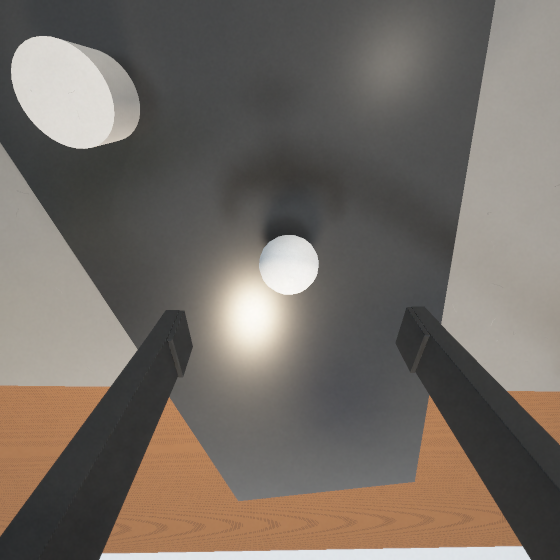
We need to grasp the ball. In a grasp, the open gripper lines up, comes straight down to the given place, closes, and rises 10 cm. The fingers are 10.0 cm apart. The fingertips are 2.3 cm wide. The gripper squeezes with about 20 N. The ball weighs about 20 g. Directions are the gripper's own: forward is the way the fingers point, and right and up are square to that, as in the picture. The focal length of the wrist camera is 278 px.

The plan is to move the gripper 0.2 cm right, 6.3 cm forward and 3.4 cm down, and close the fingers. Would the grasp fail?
Yes.

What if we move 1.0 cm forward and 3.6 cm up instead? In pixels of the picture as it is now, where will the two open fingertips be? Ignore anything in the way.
(180, 251) and (410, 249)

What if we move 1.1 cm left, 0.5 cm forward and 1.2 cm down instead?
(173, 340) and (368, 336)
